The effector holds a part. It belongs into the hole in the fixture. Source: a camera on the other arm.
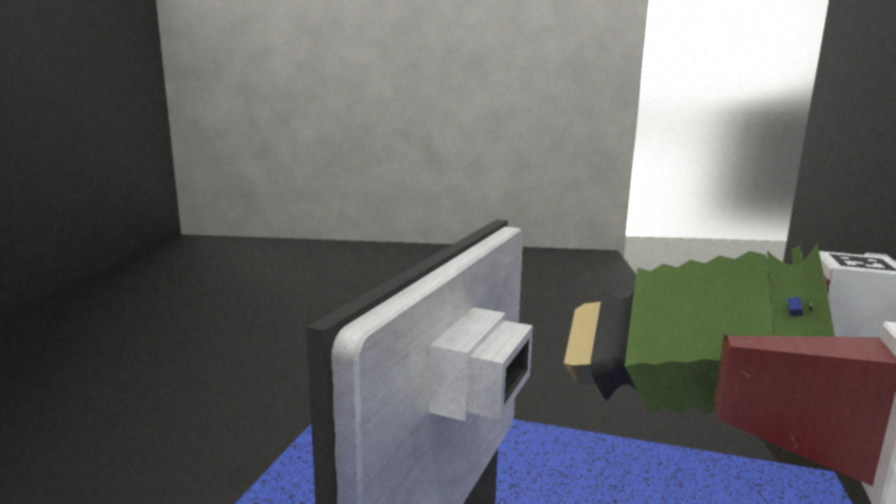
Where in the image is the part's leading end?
(574, 343)

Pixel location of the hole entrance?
(517, 369)

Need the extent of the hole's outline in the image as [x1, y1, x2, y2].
[505, 341, 528, 400]

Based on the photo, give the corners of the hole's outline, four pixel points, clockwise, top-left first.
(528, 341), (526, 369), (505, 400), (506, 370)

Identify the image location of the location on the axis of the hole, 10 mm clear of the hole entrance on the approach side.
(549, 376)

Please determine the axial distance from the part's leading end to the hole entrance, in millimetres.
18 mm

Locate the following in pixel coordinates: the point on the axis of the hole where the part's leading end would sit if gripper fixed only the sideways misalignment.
(577, 382)

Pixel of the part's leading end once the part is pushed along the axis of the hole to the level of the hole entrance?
(509, 332)

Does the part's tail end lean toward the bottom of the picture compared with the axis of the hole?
no

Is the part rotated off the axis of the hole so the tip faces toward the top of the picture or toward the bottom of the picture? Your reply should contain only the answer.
down

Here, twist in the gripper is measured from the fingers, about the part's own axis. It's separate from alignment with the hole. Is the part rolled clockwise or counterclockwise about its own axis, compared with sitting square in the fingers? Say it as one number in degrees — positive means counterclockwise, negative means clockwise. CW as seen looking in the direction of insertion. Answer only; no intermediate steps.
27.6

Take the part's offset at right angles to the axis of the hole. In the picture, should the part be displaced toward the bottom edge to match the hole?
Yes

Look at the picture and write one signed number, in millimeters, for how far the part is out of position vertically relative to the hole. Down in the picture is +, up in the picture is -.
-10 mm

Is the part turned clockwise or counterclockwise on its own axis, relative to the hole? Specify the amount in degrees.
counterclockwise, 29.9 deg

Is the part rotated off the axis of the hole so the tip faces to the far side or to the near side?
far side

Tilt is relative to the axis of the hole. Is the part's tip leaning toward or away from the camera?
It's leaning away from the camera.

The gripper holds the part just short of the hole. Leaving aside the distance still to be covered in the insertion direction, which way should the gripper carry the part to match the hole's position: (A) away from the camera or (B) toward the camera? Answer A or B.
A

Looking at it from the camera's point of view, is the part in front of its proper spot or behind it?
front
